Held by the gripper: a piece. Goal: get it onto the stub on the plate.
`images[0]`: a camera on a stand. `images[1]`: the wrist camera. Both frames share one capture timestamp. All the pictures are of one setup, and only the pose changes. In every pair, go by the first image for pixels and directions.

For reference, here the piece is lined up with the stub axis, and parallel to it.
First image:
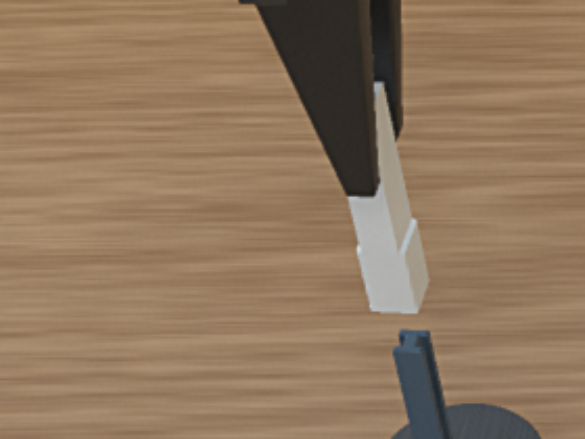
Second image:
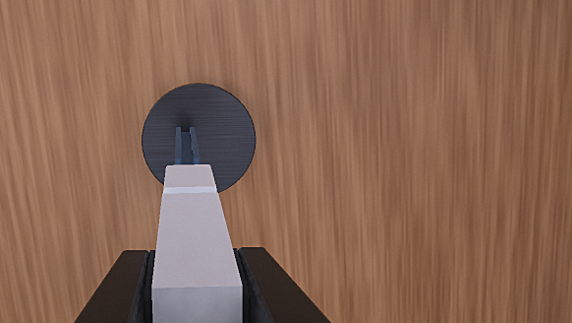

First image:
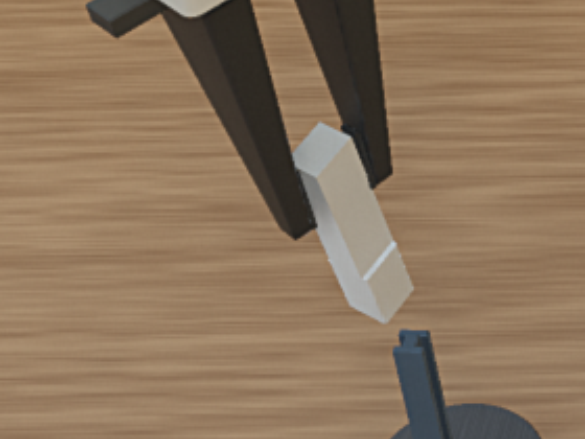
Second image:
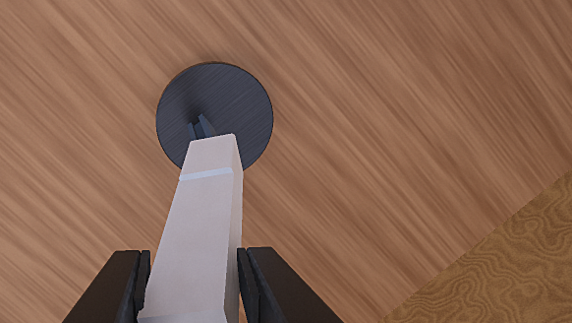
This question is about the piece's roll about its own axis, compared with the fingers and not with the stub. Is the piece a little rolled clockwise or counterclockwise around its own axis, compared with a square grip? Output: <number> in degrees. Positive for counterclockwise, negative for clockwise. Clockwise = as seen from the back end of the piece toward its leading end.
13
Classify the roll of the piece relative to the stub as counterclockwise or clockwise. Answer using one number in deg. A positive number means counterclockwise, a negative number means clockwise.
-25
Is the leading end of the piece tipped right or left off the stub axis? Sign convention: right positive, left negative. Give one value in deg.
6
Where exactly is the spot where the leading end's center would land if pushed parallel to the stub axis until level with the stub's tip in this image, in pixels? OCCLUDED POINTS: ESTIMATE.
(389, 329)
